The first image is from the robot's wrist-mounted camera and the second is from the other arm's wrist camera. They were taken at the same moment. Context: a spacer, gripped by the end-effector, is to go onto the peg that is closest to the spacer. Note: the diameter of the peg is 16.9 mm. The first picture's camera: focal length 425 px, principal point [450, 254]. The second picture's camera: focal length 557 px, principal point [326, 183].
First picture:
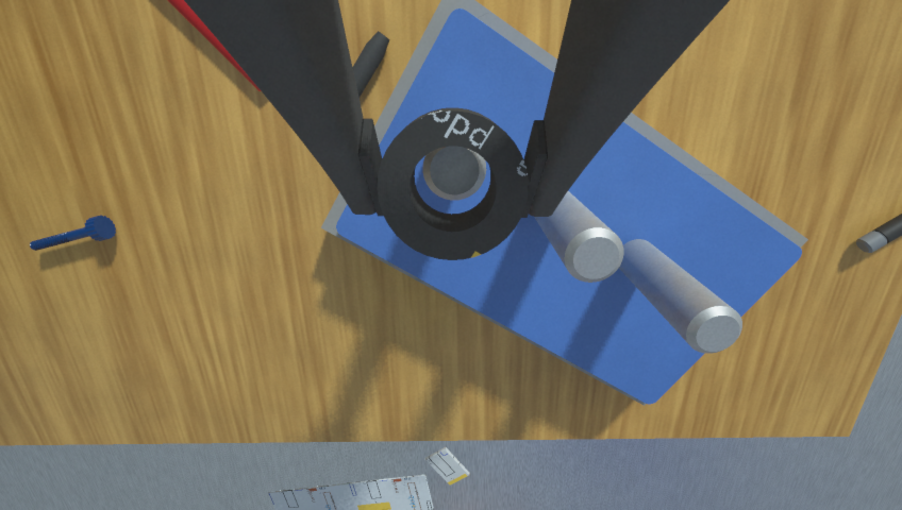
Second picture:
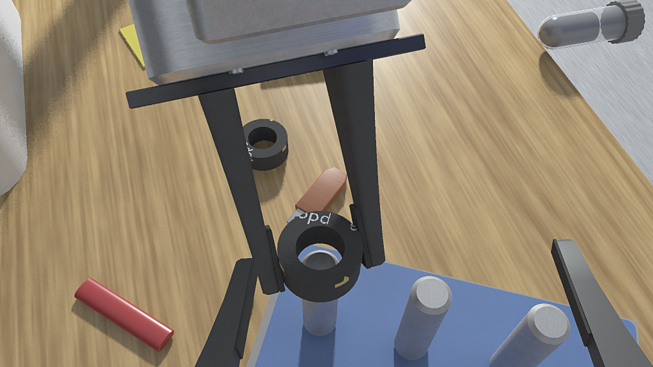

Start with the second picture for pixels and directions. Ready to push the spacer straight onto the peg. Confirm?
No. Move the spacer 1.1 mm farther from the camera. Then push it straight on.
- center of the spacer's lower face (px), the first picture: [452, 177]
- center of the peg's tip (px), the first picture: [454, 170]
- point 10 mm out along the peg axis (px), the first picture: [454, 178]
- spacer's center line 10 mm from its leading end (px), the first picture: [452, 185]
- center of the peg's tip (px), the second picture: [320, 266]
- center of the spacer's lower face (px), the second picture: [319, 264]
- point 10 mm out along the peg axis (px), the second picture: [320, 255]
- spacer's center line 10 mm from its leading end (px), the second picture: [320, 253]
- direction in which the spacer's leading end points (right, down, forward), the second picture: [-0.02, 0.57, 0.82]
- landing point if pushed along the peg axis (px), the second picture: [319, 268]
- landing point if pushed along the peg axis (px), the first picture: [452, 174]
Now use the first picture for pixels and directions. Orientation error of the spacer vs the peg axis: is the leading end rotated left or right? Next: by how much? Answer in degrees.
0°
